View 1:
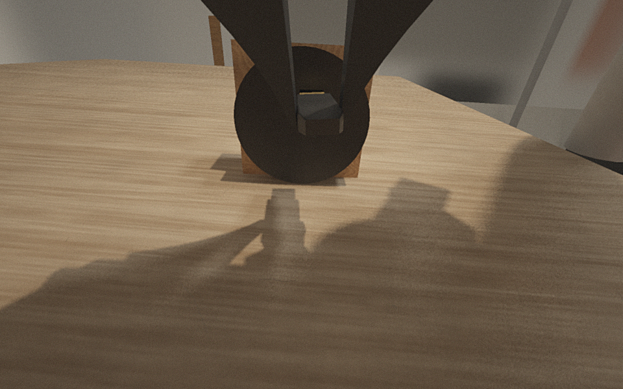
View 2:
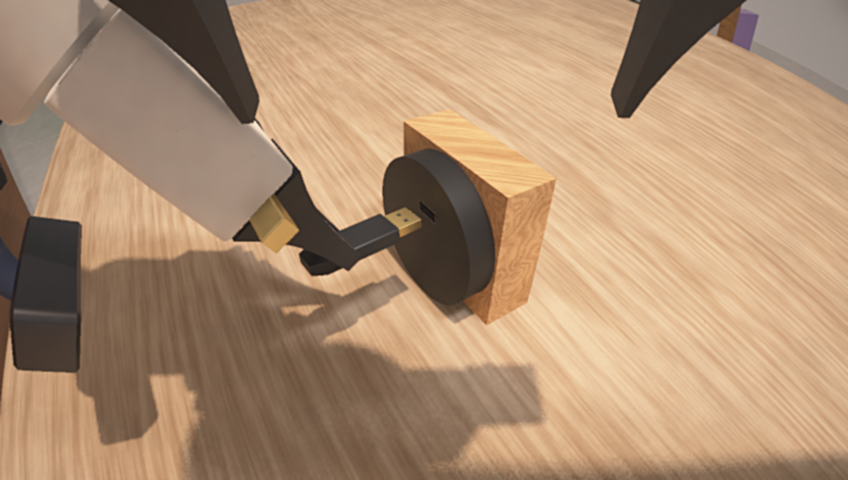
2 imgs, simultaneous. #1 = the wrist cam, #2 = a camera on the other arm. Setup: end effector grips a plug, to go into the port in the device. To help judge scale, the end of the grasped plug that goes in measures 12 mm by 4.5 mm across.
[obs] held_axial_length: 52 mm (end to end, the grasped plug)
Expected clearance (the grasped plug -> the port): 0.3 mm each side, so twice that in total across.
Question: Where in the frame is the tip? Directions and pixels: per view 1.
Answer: [311, 97]
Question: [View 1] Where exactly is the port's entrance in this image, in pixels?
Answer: [311, 94]
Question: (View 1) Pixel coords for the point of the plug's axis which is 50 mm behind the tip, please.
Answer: [321, 125]
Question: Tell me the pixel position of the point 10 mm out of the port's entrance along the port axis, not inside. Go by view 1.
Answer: [312, 98]
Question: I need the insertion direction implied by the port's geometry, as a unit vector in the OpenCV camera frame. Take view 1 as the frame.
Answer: [-0.01, -0.50, 0.87]
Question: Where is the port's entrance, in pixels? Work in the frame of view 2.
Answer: [427, 211]
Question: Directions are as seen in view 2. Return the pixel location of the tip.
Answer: [413, 217]
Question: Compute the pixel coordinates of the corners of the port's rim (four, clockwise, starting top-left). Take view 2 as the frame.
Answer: [419, 200], [435, 214], [435, 223], [419, 209]
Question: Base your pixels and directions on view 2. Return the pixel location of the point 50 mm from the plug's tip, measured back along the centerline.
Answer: [310, 262]
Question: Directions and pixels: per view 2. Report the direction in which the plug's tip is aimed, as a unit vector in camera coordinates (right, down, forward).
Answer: [0.80, -0.38, 0.46]
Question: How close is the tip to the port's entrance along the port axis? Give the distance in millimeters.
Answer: 7 mm
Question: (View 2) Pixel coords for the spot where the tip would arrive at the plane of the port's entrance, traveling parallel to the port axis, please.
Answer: [427, 211]
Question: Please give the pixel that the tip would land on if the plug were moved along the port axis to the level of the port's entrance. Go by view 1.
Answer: [311, 94]
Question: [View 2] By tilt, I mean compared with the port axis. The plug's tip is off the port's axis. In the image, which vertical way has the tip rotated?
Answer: Up
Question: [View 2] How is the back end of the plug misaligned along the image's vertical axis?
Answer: Tilted down
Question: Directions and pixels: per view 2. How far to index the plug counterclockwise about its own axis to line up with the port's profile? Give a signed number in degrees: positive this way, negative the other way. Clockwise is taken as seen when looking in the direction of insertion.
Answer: -4
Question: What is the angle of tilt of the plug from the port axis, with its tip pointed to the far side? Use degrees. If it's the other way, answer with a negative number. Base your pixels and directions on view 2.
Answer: 2
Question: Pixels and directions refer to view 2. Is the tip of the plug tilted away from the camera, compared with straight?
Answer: Yes
